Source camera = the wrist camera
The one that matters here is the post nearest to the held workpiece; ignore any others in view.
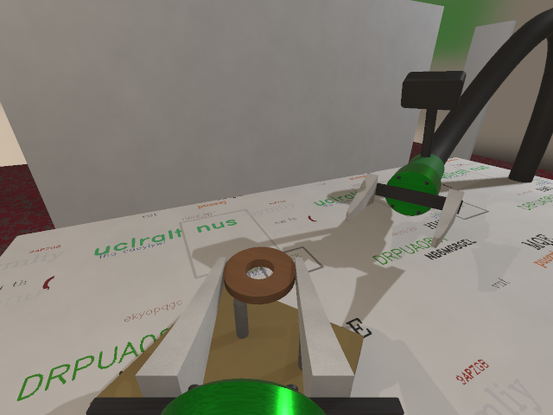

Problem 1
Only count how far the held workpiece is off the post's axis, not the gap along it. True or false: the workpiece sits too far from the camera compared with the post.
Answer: False
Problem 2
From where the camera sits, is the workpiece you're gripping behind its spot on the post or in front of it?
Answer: In front
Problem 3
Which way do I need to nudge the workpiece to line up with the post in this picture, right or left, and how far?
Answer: Left, 16 mm
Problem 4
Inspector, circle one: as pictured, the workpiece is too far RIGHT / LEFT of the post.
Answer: Right
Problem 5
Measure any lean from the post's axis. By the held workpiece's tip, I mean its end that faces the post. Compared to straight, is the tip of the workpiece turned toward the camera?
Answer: No
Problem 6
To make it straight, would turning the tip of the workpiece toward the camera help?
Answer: Yes
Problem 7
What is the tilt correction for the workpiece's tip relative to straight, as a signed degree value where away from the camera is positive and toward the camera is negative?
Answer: -2.1°
